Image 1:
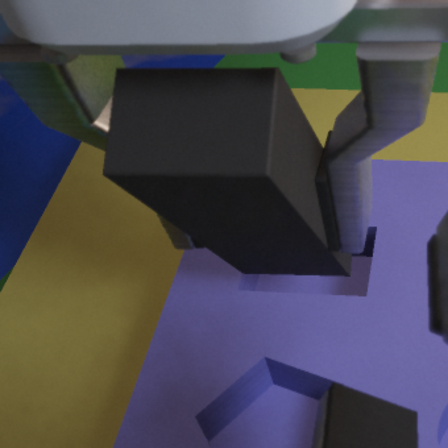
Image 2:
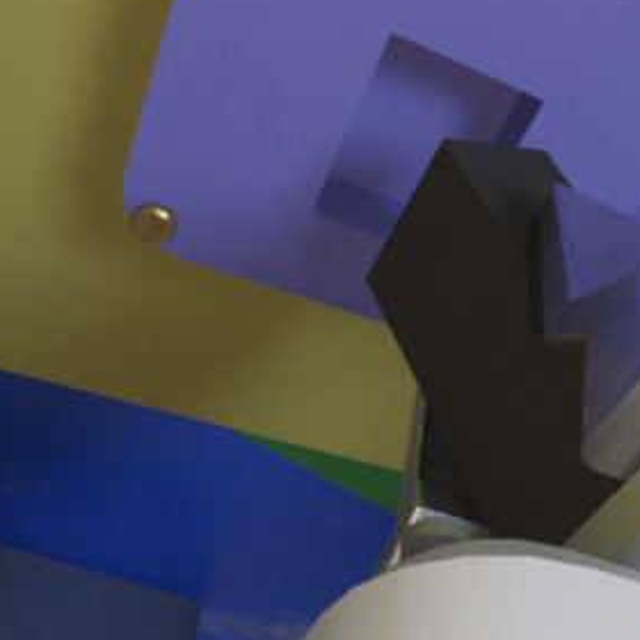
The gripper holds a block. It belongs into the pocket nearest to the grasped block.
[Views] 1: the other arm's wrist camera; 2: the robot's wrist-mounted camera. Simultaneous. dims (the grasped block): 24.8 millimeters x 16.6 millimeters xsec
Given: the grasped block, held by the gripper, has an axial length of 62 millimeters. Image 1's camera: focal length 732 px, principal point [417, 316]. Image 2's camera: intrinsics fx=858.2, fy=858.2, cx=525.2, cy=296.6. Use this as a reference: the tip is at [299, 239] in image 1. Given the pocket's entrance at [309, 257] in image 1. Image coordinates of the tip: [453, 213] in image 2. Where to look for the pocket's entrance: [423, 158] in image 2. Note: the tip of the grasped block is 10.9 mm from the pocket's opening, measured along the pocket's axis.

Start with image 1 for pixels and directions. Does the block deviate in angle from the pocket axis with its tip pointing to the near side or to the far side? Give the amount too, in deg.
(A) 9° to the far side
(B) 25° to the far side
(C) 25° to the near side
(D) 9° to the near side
B

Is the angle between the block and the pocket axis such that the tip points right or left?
Right

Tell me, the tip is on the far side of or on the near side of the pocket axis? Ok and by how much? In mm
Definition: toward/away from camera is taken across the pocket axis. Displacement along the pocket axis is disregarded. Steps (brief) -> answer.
Image 1: tip at [299, 239], pocket at [309, 257]
Image 2: tip at [453, 213], pocket at [423, 158]
Let g be the gap along the axis, d the offset away from image 1's camera, and s the offset to the right in image 1
s ≈ -1.4 mm
In image 1 it looks 4.4 mm out along the axis: 0.68 g + 0.74 d = 4.4
In image 2 it looks 4.0 mm across the axis (right is positive): -1.0 d + 0.08 s = 4.0
Solving: g = 10.9 mm, d = -4.1 mm
Answer: Near side, 4.1 mm

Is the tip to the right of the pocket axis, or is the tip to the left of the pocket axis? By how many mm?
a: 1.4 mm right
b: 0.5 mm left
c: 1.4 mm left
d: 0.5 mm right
c

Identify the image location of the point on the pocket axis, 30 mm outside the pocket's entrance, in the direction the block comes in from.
[290, 162]

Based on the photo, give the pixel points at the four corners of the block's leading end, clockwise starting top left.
[249, 203], [355, 205], [350, 276], [243, 274]

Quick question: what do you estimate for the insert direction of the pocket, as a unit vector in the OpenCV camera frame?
[0.02, 0.60, 0.80]

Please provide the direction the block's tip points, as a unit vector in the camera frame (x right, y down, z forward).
[0.10, 0.18, 0.98]

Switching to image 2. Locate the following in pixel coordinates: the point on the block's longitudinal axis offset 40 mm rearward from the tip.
[602, 464]

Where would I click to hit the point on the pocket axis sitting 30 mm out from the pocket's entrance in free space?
[422, 294]

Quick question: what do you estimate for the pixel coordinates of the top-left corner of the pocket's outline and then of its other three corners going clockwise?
[391, 31], [544, 101], [450, 262], [311, 212]

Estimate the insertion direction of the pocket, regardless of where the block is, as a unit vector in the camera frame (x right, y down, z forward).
[-0.08, -0.64, 0.76]

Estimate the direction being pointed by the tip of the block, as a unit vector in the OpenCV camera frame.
[-0.46, -0.74, 0.49]

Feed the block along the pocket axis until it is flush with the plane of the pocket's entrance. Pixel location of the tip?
[451, 170]

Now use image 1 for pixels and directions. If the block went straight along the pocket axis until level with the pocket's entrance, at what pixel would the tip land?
[306, 271]

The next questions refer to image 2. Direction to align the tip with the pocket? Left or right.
Left

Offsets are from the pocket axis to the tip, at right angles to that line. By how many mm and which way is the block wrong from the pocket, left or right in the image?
3.9 mm right

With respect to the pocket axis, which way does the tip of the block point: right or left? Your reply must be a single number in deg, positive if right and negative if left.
-23
